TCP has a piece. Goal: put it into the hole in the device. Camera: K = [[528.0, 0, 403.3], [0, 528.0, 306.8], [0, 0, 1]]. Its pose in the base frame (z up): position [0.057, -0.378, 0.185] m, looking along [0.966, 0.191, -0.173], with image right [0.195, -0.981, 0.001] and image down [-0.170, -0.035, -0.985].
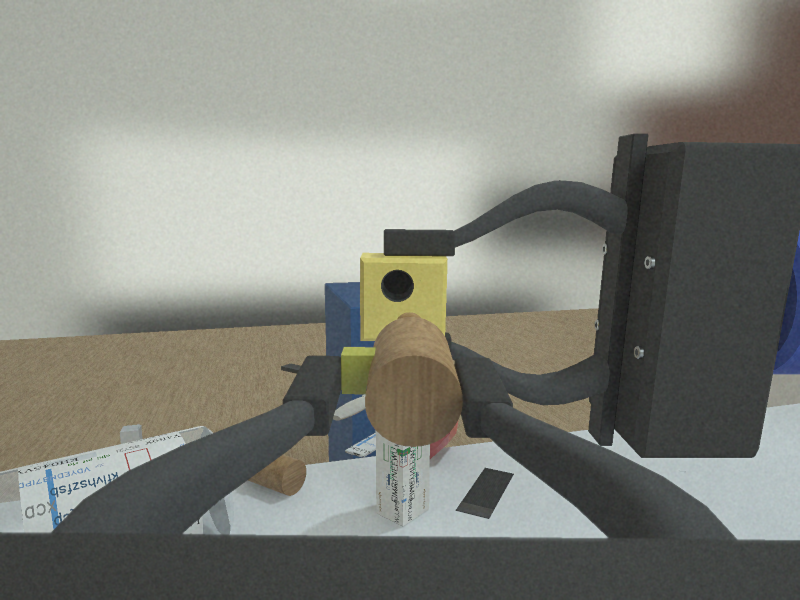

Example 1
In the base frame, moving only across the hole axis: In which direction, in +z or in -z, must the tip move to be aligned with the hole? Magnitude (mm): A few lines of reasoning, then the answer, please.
Move right ≈ -4.2 mm, along [0.20, -0.98, 0.00]
Move down in the image ≈ -9.7 mm, along [0.06, 0.01, -1.00]
z: -4.2 × 0.0 + -9.7 × -1.0 = 9.7 mm
=> +z, 9.7 mm

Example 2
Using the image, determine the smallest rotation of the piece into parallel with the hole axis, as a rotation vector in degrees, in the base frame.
[0, 0, 0]

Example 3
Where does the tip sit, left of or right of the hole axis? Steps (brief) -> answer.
Tip at (409, 325), hole at (397, 286)
Gap along the axis ≈ 21.2 mm
Pushed straight in, it lands at (408, 311)
Its miss has a component of 11.0 px right
Scale that way ≈ 2.65 px/mm
Offset = 11.0 / 2.65 = 4.2 mm
=> Right

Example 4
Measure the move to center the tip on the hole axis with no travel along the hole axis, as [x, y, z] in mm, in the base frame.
[-1.4, 4.0, 9.7]

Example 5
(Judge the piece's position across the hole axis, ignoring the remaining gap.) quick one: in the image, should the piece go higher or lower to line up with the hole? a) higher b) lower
a

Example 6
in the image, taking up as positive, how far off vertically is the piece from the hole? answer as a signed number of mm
-9.7 mm

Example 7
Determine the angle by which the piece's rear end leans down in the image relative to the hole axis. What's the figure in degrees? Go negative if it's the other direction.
0

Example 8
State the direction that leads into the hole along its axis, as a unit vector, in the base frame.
[0.98, 0.20, 0.06]
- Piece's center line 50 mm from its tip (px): (412, 379)
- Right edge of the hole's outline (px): (412, 286)
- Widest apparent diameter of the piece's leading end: 28 px
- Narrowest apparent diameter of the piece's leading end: 26 px
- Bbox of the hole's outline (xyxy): [382, 271, 412, 300]
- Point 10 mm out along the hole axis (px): (397, 291)
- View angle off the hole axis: 11 degrees
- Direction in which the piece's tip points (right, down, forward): [-0.01, -0.23, 0.97]
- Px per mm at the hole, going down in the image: 2.6
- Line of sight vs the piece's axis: 15 degrees
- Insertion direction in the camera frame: [-0.01, -0.23, 0.97]
